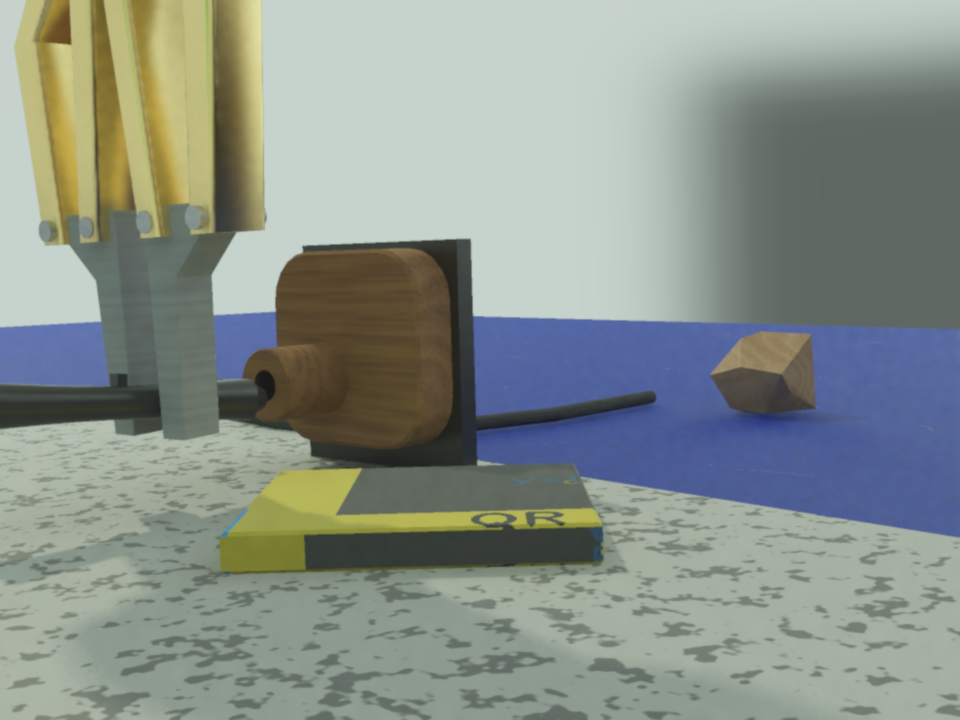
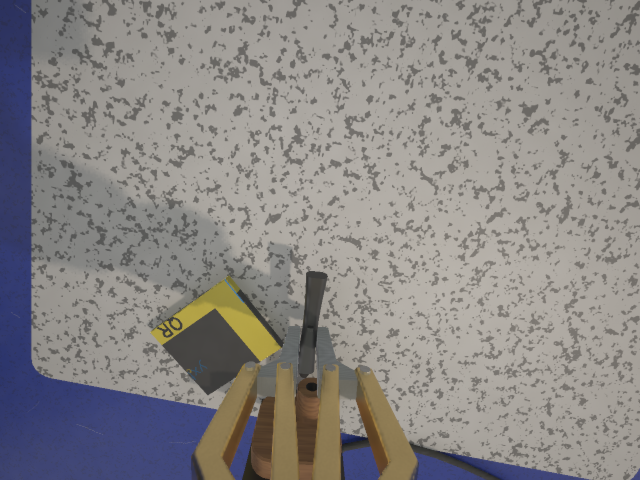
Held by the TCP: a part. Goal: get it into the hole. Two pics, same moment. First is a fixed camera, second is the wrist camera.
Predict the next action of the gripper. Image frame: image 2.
Swing the part's tail end 3° left and 5° away from the camera, pivoting on its tip. Shift the part 5.4 mm right and 2.0 mm towards the camera. Then guide it straight in.

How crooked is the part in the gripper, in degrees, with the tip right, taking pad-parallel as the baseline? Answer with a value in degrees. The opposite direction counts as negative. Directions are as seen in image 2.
-4
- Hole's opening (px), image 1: [264, 385]
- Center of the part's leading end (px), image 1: [260, 399]
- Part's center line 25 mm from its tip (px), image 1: [162, 401]
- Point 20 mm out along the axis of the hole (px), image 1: [193, 394]
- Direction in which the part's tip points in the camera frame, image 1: [0.67, 0.00, 0.74]
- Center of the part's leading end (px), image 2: [303, 375]
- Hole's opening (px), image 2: [312, 386]
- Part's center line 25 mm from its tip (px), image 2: [308, 339]
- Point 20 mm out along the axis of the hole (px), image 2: [314, 356]
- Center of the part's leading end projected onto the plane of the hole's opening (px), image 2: [303, 383]
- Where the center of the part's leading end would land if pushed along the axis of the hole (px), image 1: [281, 396]

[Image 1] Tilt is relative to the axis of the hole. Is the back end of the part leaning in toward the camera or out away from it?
away

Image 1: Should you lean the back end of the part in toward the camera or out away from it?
toward
